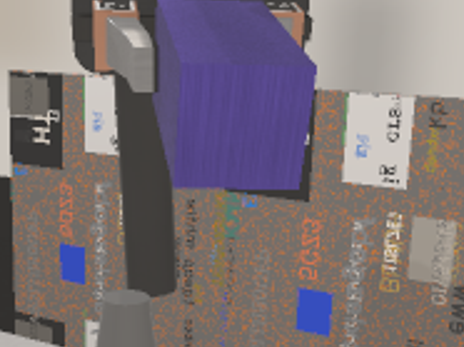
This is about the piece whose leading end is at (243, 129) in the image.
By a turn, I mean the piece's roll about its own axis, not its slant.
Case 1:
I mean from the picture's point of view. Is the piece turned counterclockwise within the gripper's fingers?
no
